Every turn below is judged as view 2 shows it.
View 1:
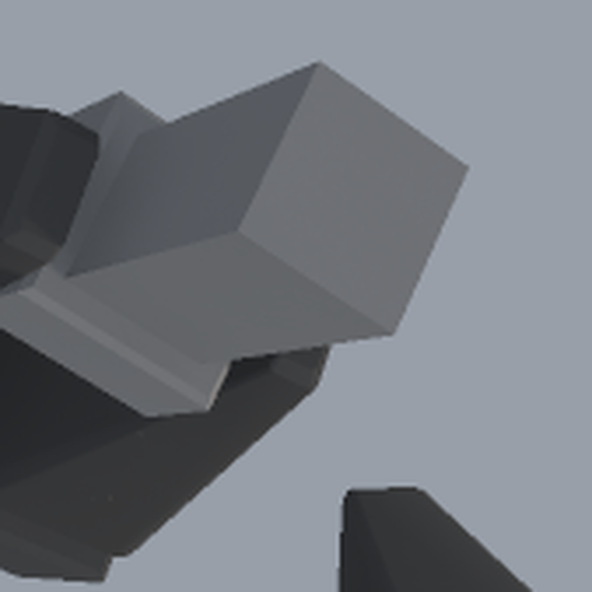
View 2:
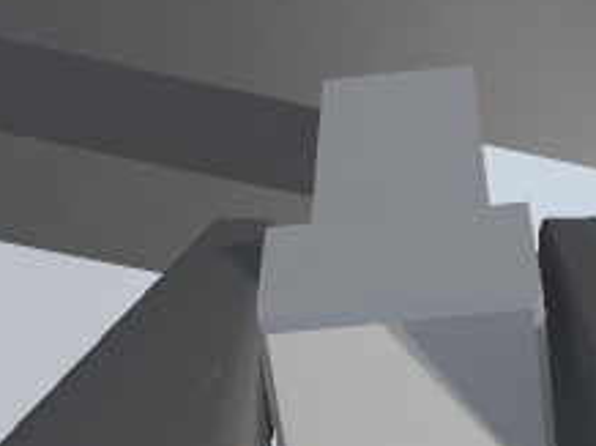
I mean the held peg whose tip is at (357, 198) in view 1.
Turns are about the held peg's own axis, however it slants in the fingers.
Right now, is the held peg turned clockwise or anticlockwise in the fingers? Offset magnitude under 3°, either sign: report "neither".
Anticlockwise
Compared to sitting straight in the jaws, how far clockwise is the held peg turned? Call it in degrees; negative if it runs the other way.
-6
